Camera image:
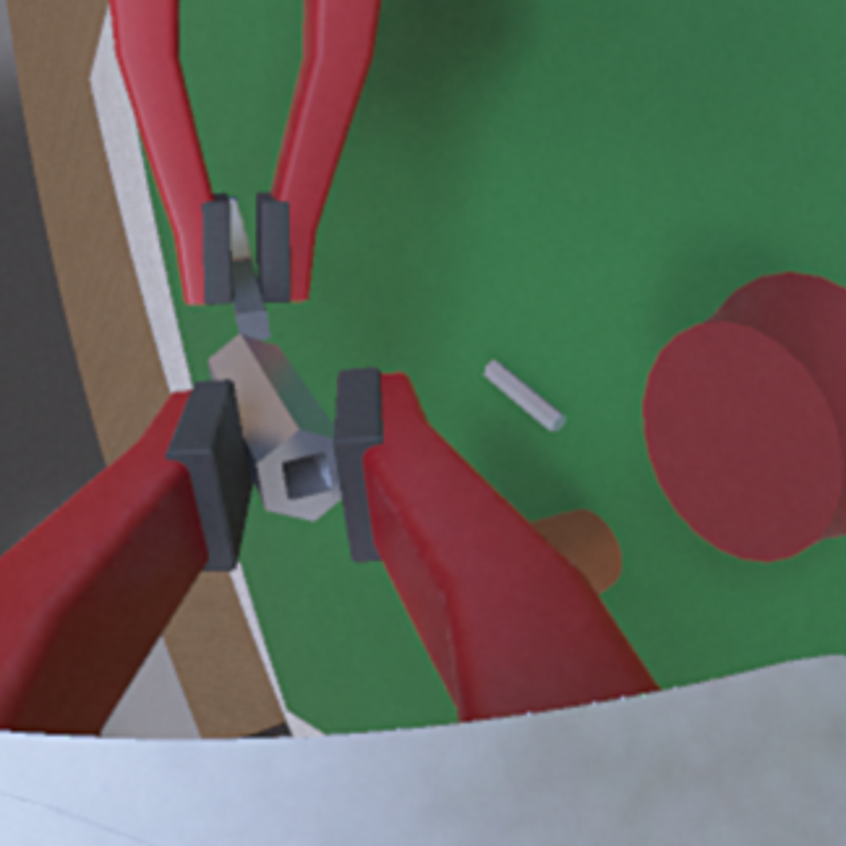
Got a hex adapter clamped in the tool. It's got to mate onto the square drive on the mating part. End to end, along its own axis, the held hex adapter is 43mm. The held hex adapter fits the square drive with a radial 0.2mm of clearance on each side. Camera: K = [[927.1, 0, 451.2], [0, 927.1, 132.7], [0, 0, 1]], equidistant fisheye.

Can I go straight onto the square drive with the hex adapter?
No. Tilt the hex adapter's tail end 7.1° left, pivoting on its leading end. Move the hex adapter 3.4 mm right. Then push it straight on.
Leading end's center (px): x=246, y=371
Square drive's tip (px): x=253, y=326
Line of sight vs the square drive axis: 20.1°
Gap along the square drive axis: 23.1 mm
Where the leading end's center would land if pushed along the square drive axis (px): x=237, y=329
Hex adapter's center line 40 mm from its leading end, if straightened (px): x=268, y=473
